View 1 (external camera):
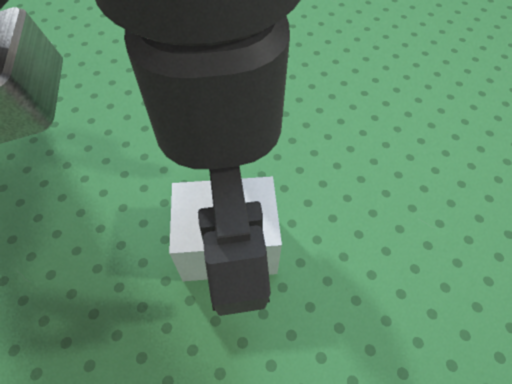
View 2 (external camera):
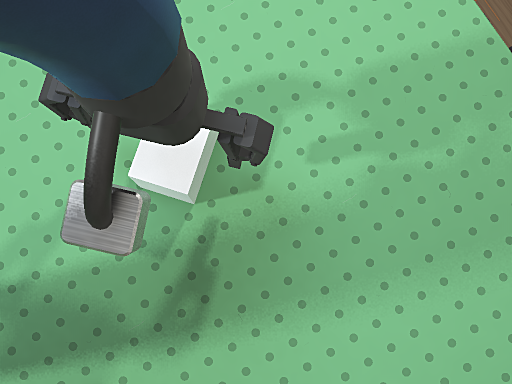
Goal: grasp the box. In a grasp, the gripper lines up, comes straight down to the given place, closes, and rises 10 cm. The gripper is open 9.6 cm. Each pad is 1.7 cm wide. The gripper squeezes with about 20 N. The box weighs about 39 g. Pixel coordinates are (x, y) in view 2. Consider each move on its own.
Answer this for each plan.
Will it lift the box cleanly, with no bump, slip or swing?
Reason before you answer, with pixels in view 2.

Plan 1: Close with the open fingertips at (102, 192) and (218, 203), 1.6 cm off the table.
Way in: clear.
The fingers overlap it by 3.3 cm from their tips.
They only catch its edge, so the first finger pushes it aside.
Answer: No

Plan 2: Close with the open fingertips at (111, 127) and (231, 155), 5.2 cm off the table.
Way in: clear.
Between the pads: nothing. They close 0.3 cm short of it.
Answer: No

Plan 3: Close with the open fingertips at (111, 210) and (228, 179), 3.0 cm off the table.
Way in: clear.
The fingers overlap it by 1.9 cm from their tips.
They meet a corner or a slope.
That's too steep for friction to hold.
Answer: No
